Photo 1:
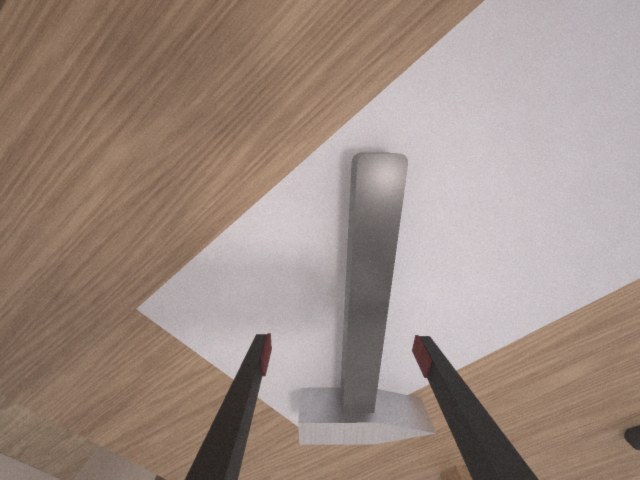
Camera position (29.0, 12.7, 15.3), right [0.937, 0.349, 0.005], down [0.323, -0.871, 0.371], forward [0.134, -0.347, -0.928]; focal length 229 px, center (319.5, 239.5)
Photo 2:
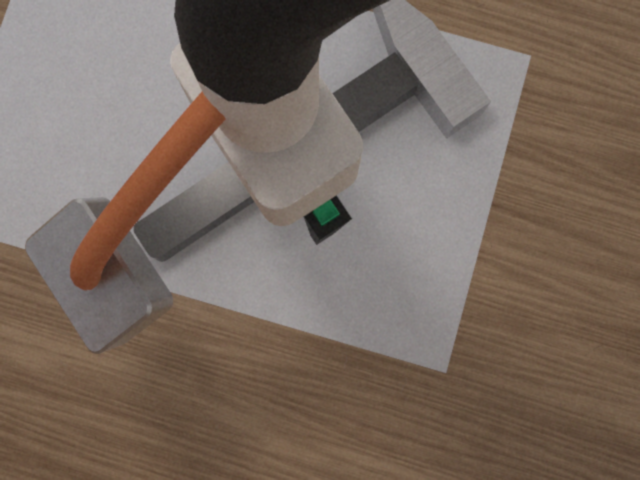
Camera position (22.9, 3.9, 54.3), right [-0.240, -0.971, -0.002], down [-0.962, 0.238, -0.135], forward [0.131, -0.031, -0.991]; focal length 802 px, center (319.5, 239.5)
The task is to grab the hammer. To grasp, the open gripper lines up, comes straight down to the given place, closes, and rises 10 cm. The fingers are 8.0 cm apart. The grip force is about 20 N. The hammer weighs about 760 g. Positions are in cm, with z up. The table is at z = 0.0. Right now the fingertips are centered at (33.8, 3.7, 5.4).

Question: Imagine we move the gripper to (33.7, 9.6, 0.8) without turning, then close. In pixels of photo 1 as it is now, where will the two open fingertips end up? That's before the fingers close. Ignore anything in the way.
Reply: (309, 221) and (430, 224)

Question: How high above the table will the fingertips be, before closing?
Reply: 0.8 cm

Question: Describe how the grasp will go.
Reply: It swings in the fingers, since they grip too far from its center of mass.
